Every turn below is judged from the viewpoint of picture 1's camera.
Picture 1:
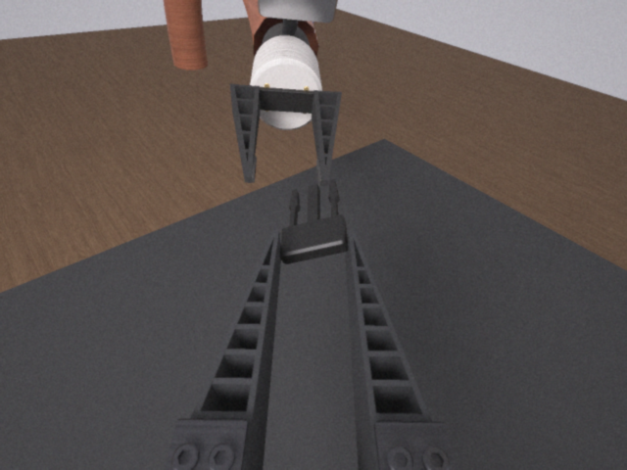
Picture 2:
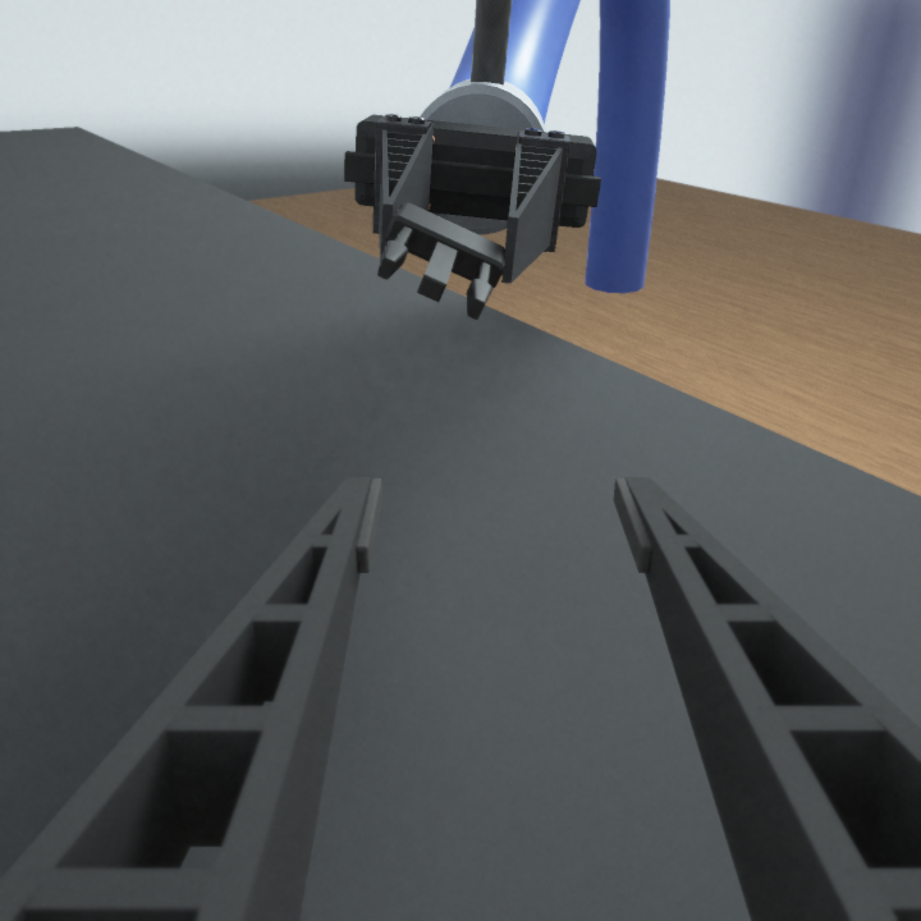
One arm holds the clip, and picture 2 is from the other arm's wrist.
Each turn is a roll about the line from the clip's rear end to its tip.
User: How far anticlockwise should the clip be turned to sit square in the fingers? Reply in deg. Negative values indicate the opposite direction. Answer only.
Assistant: -19
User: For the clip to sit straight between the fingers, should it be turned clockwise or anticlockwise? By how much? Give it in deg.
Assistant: Clockwise, 19°
